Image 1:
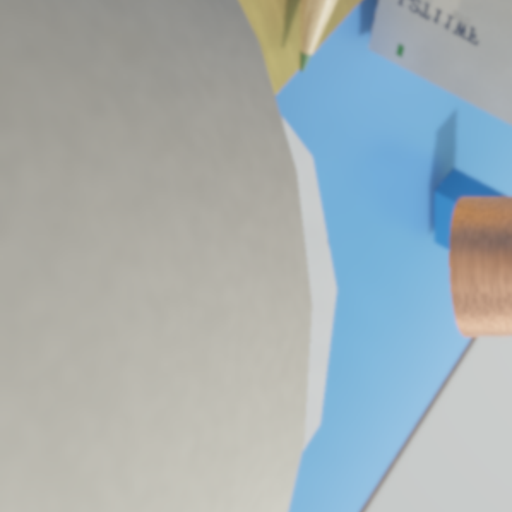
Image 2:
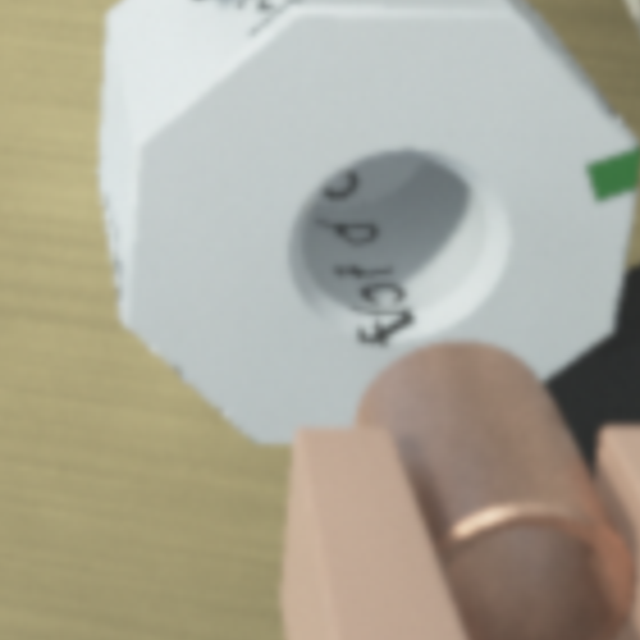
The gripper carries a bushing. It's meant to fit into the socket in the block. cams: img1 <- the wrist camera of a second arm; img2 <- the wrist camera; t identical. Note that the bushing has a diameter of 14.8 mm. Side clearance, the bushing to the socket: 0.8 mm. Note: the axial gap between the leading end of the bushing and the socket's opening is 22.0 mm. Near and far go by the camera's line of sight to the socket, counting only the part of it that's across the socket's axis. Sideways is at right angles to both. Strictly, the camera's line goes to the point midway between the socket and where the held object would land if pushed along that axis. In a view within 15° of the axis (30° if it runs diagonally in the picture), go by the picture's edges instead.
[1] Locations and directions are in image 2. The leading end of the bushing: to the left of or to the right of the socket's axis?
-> Left
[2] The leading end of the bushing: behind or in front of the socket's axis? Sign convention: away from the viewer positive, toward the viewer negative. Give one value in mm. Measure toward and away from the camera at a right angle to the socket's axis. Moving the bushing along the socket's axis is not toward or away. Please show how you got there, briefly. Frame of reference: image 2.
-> Image 2: leading end at [451, 422], socket at [398, 247]
Image 1: leading end at [465, 267], socket at [248, 282]
Let g be the gap along the axis, d the offset away from image 2's camera, and s the offset to the right in image 2
s ≈ -1.7 mm
In image 2 it looks 13.3 mm out along the axis: 0.57 g + 0.82 d + 0.01 s = 13.3
In image 1 it looks 20.7 mm out along the axis: 0.91 g - 0.03 d - 0.42 s = 20.7
Solving: g = 22.0 mm, d = 1.0 mm
Final answer: 1.0
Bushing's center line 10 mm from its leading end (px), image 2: [489, 513]
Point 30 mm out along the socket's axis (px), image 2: [501, 476]
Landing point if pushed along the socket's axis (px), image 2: [383, 262]
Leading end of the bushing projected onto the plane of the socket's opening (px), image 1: [255, 272]
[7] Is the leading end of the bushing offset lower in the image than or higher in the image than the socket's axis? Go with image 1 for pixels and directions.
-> Higher
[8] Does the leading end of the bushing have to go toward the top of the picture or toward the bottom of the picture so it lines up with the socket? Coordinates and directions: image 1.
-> Down
